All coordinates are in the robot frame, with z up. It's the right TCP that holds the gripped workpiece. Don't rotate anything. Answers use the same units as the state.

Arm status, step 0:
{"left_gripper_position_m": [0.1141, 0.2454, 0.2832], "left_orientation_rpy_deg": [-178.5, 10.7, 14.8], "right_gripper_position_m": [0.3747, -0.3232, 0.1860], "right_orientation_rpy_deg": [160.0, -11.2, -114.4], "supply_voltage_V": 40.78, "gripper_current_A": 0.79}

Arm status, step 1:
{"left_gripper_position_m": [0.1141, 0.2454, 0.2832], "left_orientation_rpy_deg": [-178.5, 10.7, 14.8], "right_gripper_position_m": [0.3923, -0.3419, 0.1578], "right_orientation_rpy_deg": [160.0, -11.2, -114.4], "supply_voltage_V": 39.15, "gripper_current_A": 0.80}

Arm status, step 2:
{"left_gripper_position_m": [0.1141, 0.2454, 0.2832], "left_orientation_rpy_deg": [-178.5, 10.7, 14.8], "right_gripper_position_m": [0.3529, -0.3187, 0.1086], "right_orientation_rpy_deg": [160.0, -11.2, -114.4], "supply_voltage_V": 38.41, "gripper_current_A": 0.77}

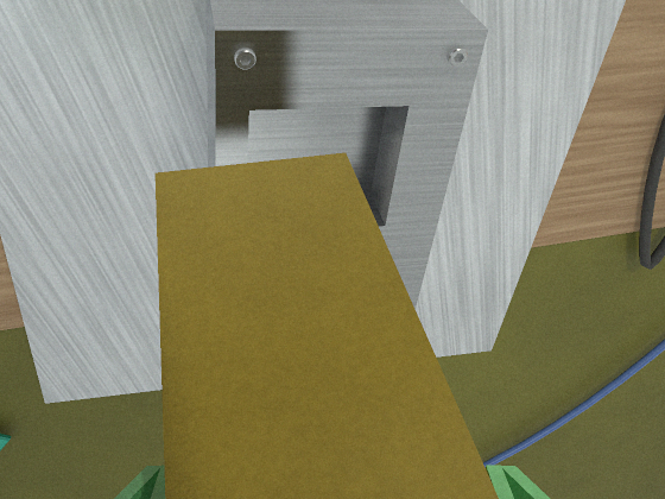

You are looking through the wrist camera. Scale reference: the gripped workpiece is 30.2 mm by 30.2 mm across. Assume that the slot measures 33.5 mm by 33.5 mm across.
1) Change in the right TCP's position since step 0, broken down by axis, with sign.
[-0.0218, 0.0045, -0.0774]

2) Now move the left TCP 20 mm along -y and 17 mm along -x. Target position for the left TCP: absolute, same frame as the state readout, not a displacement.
[0.0971, 0.2254, 0.2832]

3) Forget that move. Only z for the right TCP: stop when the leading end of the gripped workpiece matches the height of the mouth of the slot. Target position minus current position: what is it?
[0.0000, 0.0000, -0.0260]

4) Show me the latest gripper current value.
0.77 A
